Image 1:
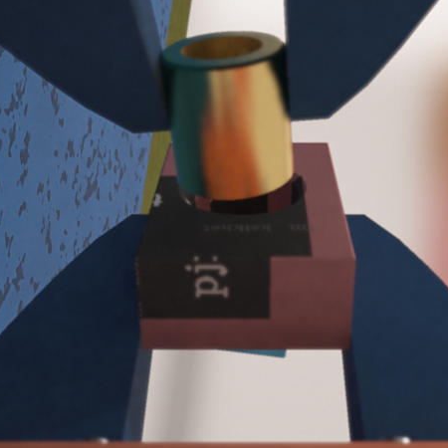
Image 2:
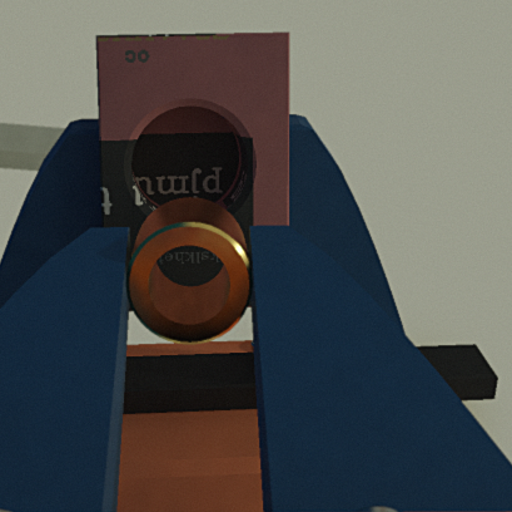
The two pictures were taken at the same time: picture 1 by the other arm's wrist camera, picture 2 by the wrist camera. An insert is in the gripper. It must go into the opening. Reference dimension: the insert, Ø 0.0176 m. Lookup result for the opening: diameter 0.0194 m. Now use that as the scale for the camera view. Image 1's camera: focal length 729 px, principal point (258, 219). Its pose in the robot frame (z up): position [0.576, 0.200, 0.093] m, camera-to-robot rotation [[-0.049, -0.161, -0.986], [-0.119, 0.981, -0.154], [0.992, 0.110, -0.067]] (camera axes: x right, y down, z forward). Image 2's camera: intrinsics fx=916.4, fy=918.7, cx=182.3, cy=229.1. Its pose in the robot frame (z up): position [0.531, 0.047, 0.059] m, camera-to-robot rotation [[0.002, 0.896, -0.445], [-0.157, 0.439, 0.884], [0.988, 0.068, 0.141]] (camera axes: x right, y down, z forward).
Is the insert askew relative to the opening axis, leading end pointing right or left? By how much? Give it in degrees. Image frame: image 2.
4.5° right

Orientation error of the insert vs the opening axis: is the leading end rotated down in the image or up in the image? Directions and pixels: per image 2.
up

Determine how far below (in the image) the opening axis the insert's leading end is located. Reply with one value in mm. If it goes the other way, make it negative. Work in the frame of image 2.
+12.8

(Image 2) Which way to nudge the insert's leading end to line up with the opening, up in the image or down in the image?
up

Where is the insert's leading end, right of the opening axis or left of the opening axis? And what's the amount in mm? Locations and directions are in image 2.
0.5 mm left
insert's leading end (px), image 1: (235, 172)
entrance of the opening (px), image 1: (242, 186)
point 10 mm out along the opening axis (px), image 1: (242, 131)
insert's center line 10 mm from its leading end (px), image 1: (228, 109)
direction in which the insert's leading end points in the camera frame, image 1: [0.08, 0.87, 0.49]
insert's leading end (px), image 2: (190, 252)
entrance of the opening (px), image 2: (190, 165)
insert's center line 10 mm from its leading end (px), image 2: (189, 268)
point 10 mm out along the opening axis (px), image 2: (194, 172)
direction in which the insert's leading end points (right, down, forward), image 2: [0.02, -0.21, 0.98]
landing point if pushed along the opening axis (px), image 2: (187, 242)
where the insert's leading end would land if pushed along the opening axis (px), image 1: (236, 220)
